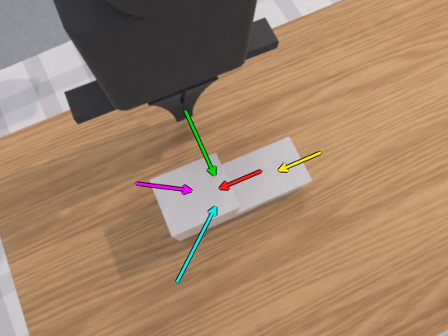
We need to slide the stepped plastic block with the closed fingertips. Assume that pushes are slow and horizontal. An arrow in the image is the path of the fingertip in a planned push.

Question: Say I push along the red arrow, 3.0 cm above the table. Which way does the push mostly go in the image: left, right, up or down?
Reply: left

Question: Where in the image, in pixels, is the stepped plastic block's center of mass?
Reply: [219, 192]

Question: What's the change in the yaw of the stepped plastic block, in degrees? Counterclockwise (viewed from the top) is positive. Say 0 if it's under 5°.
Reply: 0
